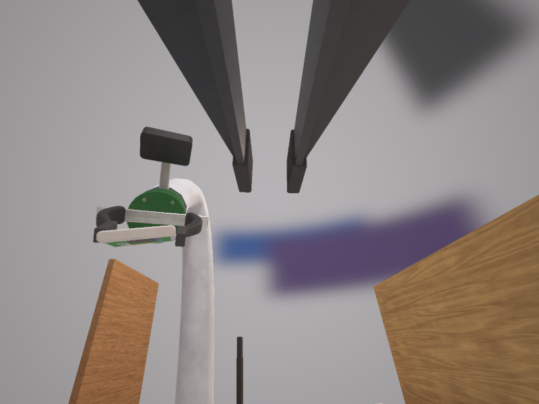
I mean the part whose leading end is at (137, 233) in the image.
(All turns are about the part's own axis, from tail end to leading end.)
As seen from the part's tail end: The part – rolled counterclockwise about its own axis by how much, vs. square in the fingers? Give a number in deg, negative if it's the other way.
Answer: -10
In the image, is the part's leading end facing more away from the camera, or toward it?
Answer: toward
